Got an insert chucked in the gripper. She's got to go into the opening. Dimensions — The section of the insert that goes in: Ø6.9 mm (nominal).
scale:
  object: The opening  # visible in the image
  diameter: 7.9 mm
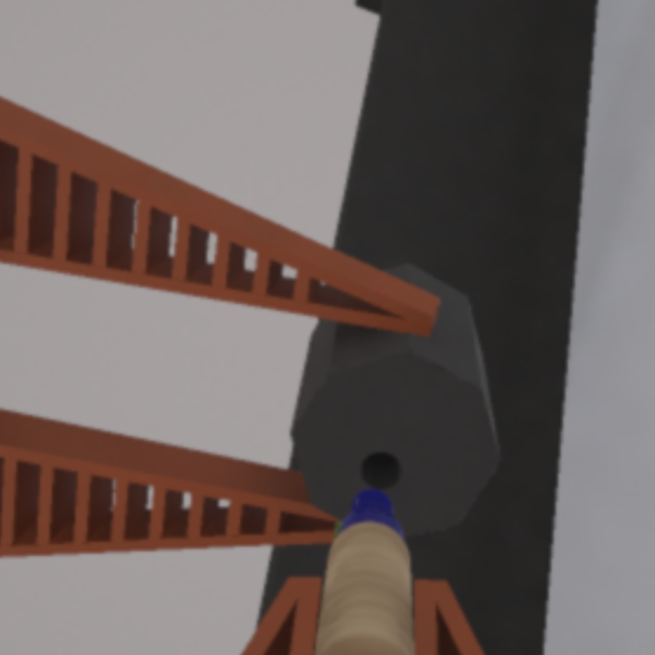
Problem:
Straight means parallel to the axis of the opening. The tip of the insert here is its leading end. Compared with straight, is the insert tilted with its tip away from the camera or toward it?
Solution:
It's tilted with its tip away from the camera.
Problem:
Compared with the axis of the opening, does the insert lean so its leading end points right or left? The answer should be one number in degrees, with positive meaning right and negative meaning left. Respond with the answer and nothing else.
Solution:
0
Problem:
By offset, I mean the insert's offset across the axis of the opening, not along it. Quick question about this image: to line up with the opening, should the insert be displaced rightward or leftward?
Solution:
It should be displaced rightward.
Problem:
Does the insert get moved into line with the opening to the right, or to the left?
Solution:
right
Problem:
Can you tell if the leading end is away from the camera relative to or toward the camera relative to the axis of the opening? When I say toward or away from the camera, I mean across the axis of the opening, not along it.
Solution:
Toward
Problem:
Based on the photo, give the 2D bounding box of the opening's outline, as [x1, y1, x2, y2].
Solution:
[360, 452, 401, 489]
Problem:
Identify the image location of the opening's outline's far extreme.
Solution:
[380, 489]
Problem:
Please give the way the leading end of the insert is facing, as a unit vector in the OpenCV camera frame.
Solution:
[0.04, -0.13, 0.99]
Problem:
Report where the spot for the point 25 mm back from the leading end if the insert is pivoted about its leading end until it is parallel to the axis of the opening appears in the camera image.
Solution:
[367, 580]
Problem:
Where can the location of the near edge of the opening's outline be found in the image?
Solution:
[381, 452]
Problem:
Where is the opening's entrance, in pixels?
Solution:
[380, 470]
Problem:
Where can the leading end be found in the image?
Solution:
[371, 507]
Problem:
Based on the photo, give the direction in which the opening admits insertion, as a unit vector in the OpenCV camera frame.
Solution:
[0.05, -0.31, 0.95]
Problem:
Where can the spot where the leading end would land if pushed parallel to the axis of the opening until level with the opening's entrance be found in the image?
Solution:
[374, 457]
